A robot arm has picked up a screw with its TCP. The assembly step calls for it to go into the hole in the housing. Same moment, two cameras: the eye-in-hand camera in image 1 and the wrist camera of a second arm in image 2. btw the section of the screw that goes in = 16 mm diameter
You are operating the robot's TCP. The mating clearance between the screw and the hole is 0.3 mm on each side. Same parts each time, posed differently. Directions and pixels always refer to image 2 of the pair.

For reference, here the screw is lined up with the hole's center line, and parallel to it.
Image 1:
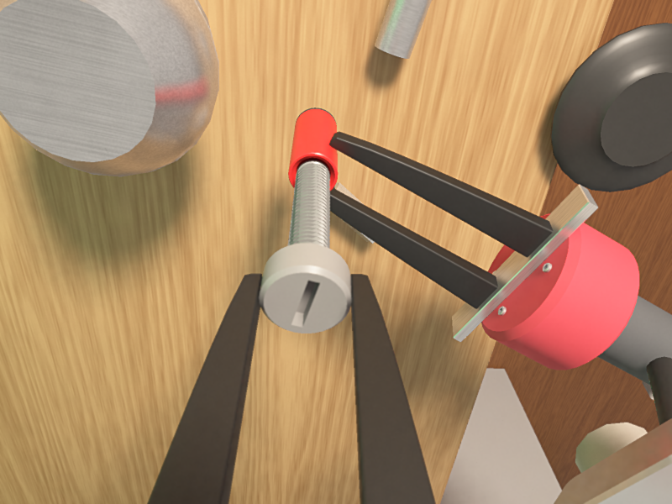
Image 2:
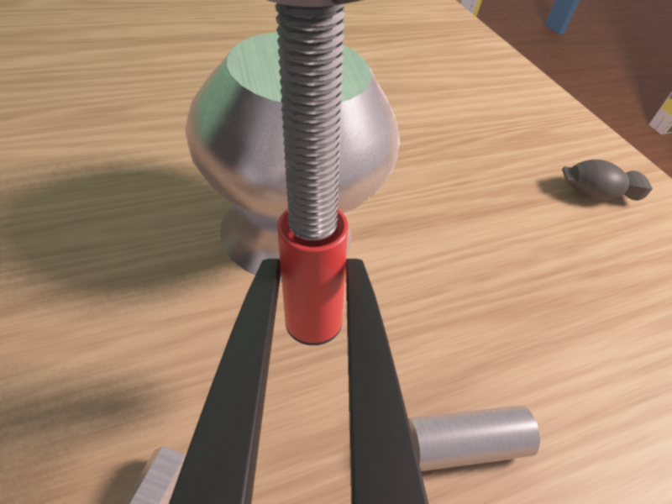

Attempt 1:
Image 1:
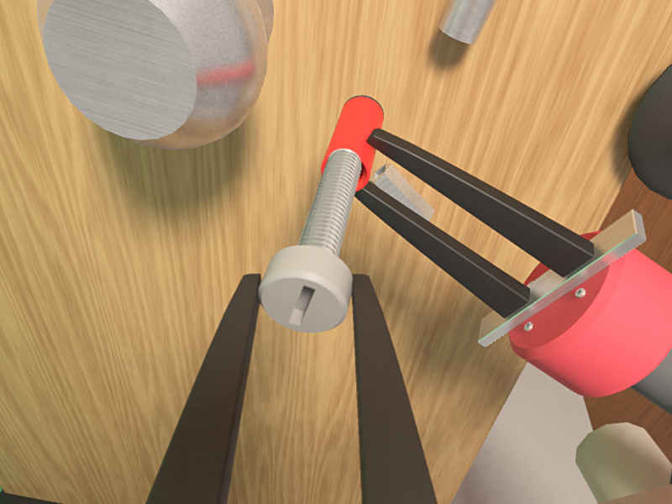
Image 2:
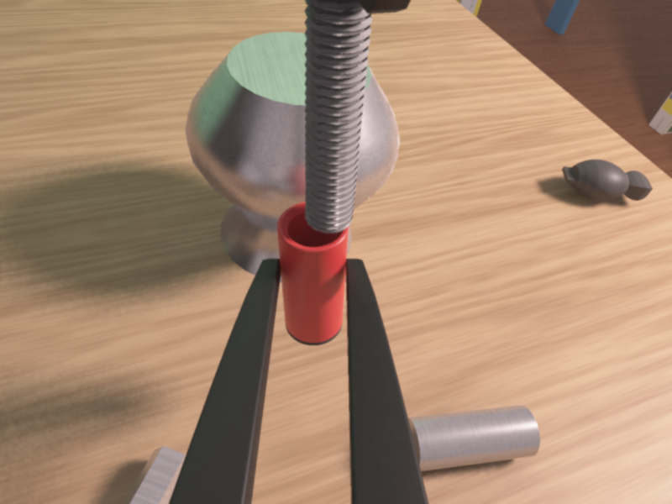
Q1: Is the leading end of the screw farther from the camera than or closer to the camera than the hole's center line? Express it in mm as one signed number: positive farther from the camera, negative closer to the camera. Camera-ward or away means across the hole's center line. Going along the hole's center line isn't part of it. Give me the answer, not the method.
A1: 2.7

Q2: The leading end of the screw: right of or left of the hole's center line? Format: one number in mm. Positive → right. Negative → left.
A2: 5.2

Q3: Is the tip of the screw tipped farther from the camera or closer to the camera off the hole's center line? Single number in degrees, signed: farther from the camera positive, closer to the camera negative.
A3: 0

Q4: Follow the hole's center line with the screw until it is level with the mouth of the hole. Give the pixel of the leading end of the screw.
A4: (328, 218)

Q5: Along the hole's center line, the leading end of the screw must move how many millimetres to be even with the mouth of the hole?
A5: 0.6 mm
